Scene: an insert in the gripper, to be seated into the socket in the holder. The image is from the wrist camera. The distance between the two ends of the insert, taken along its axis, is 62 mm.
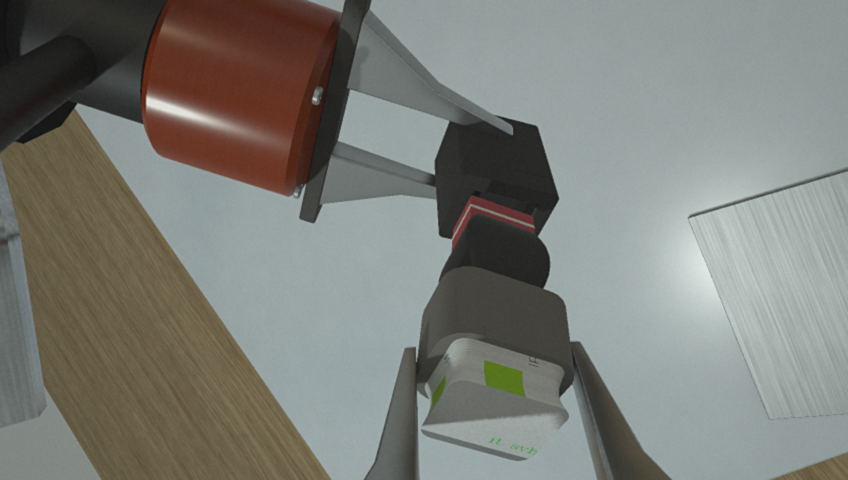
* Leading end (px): (492, 221)
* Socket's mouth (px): (497, 216)
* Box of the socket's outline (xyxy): [458, 191, 537, 240]
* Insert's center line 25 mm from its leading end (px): (492, 287)
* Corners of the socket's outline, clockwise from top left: (475, 191), (537, 205), (518, 240), (458, 227)
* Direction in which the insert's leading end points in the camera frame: [0.09, -0.65, 0.75]
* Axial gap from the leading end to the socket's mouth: 11 mm
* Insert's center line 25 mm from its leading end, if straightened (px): (503, 289)
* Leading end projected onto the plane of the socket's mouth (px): (488, 196)

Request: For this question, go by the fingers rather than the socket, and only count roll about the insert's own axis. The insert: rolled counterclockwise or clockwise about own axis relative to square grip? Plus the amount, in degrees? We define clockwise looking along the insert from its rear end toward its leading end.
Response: 21° clockwise

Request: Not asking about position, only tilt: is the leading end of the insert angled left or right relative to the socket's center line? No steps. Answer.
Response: Right

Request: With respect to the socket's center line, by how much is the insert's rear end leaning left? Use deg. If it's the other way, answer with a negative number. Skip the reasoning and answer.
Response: 6

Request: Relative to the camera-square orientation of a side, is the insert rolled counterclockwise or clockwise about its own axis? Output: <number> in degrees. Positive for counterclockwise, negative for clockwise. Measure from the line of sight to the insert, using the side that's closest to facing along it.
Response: -24

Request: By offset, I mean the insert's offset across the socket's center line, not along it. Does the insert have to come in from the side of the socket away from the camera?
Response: No

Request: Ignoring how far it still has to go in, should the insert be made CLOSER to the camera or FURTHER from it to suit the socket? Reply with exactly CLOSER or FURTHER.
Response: FURTHER
